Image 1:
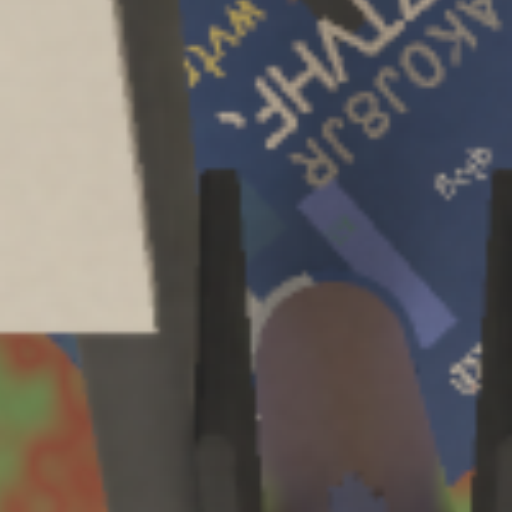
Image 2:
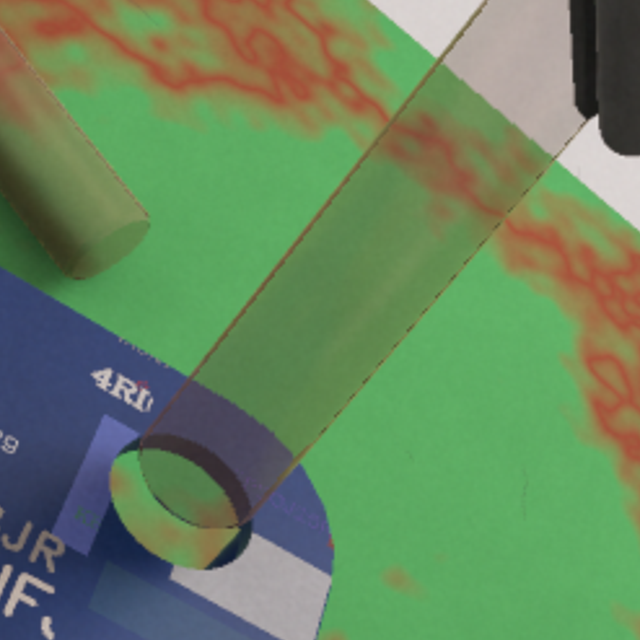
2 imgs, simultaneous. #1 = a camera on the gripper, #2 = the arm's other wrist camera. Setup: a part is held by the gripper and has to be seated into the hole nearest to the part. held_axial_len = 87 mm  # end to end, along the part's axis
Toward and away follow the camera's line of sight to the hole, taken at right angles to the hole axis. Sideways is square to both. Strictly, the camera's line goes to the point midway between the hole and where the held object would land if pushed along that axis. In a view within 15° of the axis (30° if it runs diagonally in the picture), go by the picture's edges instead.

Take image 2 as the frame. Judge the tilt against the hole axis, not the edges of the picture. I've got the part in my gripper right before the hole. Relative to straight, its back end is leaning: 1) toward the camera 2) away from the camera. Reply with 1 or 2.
2

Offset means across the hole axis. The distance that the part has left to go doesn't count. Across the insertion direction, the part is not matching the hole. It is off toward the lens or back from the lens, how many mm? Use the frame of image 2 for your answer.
Toward the lens, 1.0 mm.

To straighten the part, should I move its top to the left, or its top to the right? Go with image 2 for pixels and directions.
Top to the right

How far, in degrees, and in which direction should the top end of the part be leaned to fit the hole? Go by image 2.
1.9° to the right
